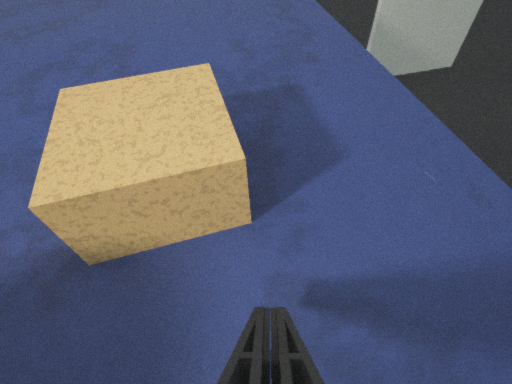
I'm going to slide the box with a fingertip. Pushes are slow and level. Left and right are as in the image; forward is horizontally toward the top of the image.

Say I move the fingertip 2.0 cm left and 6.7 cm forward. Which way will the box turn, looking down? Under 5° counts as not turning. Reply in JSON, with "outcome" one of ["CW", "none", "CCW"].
{"outcome": "CCW"}

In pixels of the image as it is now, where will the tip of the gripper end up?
(223, 170)

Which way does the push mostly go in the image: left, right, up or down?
up

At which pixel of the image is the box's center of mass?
(154, 155)

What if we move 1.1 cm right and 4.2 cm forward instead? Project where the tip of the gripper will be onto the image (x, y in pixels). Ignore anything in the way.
(293, 213)

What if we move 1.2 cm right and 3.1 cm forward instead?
(297, 236)

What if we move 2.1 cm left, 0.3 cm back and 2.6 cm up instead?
(186, 300)

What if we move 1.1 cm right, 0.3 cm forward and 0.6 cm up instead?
(305, 302)
